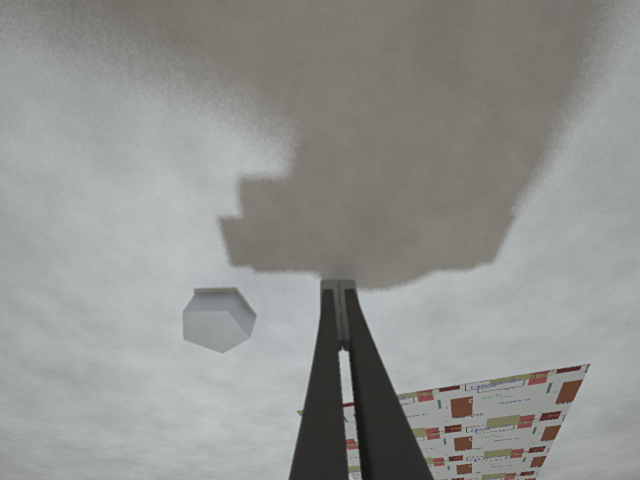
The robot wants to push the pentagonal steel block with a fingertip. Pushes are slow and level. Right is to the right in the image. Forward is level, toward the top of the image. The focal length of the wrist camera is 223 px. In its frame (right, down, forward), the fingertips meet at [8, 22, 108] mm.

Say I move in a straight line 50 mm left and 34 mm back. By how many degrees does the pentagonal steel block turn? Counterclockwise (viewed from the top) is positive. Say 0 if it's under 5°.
-38

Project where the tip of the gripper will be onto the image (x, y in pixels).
[245, 331]

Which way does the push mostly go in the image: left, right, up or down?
left

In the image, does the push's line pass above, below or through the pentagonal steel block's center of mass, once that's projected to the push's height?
Below it

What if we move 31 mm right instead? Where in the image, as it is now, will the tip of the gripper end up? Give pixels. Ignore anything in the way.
[400, 285]
